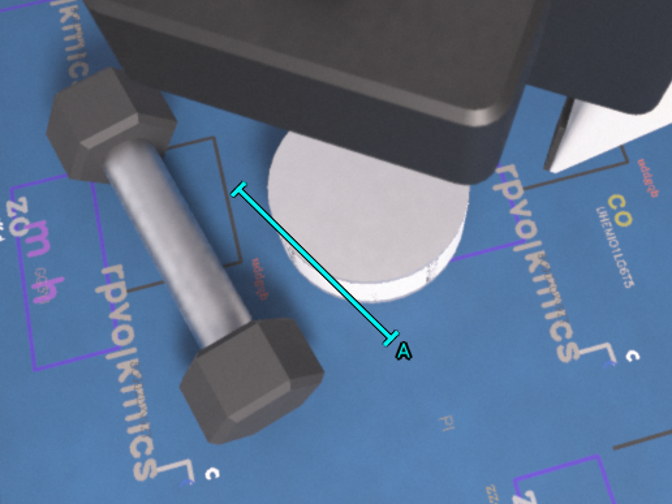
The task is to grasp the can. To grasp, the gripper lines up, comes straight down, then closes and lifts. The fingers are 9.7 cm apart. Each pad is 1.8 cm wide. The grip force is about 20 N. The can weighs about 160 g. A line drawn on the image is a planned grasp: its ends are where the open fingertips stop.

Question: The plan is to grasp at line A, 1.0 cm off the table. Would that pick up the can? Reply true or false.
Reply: false
